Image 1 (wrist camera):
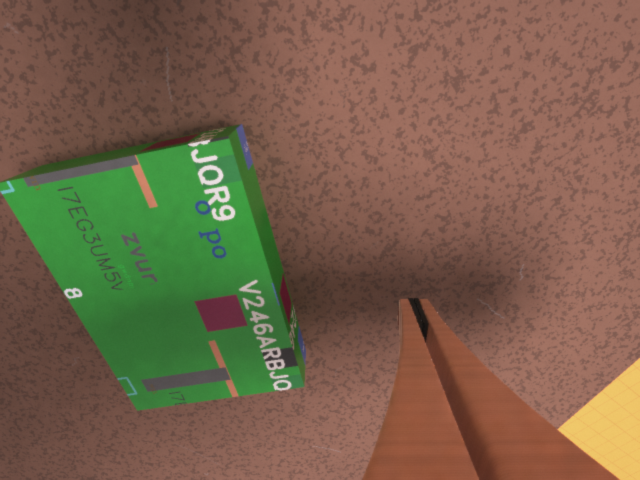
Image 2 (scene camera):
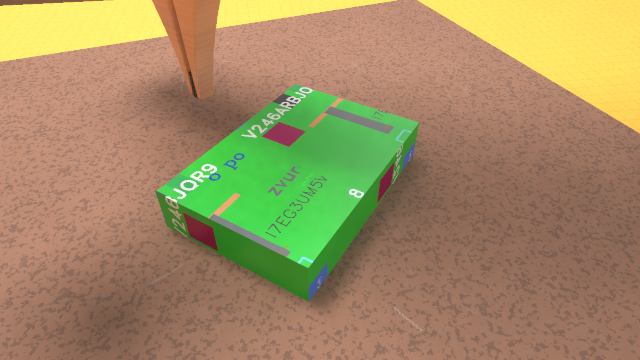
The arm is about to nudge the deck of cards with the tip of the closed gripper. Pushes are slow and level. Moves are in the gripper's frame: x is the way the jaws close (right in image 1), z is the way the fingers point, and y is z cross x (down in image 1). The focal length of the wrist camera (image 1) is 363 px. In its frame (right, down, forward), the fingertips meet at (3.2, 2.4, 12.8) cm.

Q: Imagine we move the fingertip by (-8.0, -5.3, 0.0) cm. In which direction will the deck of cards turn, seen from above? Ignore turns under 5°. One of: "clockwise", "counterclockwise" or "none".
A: counterclockwise

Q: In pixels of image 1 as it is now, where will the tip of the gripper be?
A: (150, 161)

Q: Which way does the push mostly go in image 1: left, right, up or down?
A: left

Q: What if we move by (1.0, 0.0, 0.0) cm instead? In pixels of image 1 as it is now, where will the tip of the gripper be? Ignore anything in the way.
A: (440, 306)
